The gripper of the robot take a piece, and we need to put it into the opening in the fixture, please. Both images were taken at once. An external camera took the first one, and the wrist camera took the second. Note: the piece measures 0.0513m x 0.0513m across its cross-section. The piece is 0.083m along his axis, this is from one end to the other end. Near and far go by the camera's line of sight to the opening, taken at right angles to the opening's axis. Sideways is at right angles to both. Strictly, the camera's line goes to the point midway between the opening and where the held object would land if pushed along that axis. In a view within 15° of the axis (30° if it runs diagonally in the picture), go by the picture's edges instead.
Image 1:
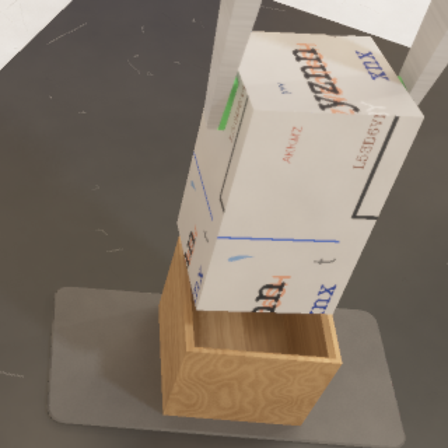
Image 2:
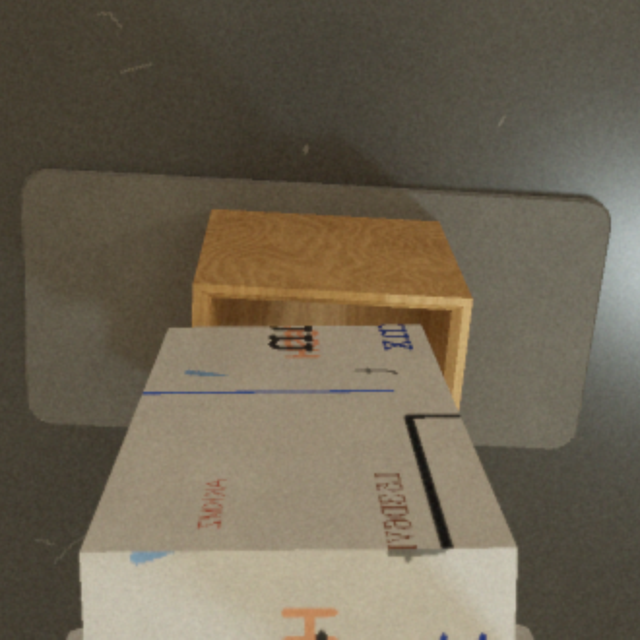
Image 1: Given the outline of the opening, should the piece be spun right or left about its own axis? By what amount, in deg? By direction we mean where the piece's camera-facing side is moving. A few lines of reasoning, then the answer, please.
Across its tip, its midline runs from (186, 264) to (314, 268)
Matched to the opening, that would run from (185, 261) to (315, 271)
So it's rolled about 4° right
Answer: left, 4 deg
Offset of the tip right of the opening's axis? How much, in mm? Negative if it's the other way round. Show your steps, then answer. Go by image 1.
Tip at (250, 266), opening at (256, 296)
Gap along the axis ≈ 15.8 mm
Pushed straight in, it lands at (240, 291)
Its miss has a component of 16.8 px left
Scale that way ≈ 2.51 px/mm
Offset = 16.8 / 2.51 = 6.7 mm
Answer: -6.7
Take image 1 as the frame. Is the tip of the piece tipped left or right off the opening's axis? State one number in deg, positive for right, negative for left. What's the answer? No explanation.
3
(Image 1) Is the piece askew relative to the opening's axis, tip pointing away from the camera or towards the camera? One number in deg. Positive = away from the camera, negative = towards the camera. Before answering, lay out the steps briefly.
Tip at (250, 266)
50 mm back along its center line: (287, 158)
If it were straight, that would be at (291, 170)
The difference has a component of 11.6 px away from the camera
At about 1.89 px/mm, that's 11.6 / 1.89 = 6.1 mm
Its rear end leans asin(6.1 / 50) = 7° that way, so its tip points towards the camera
Answer: -7
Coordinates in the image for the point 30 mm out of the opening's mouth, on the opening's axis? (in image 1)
(278, 246)
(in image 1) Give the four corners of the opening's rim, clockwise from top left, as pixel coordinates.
(188, 243), (310, 253), (330, 354), (195, 343)
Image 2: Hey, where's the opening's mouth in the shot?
(323, 414)
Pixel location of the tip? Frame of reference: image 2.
(296, 444)
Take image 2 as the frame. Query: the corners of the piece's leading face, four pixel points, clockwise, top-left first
(168, 327), (421, 324), (418, 557), (176, 560)
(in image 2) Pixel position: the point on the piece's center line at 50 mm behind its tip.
(298, 586)
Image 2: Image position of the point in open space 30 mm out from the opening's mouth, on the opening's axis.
(328, 497)
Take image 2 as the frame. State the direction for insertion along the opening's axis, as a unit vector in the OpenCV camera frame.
[0.00, -0.29, 0.96]
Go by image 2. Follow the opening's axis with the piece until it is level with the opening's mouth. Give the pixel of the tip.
(295, 405)
